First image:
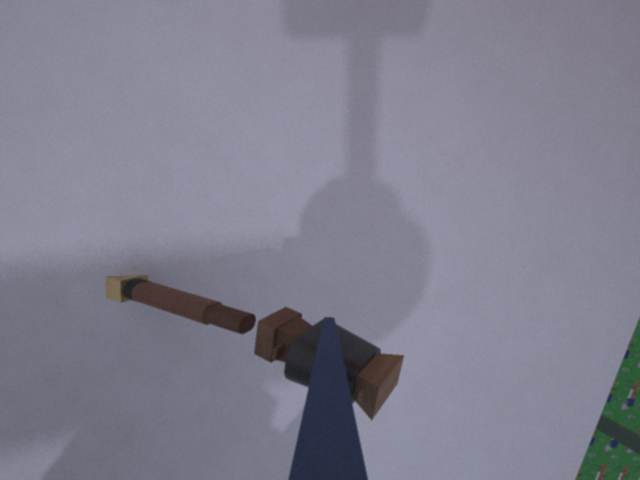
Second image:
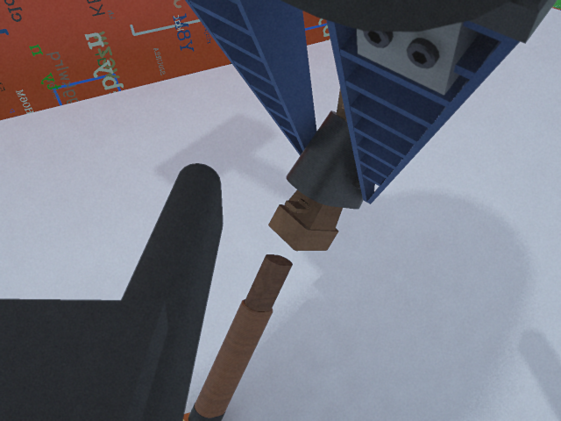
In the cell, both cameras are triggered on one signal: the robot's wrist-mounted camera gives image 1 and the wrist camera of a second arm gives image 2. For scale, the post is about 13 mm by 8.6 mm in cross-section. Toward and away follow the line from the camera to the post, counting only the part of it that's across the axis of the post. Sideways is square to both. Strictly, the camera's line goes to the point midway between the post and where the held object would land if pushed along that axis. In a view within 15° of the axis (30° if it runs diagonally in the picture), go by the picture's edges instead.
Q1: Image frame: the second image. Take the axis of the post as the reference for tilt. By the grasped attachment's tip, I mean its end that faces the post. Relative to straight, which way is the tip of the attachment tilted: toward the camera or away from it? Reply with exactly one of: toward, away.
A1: away
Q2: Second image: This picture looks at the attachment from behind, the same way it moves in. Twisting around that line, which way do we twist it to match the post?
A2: Clockwise.
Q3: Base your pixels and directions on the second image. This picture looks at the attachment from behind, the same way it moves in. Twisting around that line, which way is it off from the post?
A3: Counterclockwise.
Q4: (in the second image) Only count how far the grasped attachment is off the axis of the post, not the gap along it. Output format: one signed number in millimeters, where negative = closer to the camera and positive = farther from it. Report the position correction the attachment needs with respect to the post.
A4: -2.2
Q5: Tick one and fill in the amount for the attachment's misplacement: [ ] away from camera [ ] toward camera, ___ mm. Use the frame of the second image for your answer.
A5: Away from camera, 2.2 mm
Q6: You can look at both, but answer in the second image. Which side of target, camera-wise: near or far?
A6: Far.
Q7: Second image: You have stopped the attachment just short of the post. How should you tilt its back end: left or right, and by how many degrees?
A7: Left, 4°
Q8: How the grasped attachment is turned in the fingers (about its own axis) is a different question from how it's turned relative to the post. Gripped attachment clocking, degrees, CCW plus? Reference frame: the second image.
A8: -15°
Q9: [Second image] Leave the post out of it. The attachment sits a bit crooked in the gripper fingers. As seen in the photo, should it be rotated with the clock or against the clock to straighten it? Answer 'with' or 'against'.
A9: against
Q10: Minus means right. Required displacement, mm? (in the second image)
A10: 3.1 mm
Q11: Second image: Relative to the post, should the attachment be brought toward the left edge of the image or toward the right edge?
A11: It should be brought toward the left edge.
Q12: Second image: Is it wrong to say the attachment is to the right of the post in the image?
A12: No
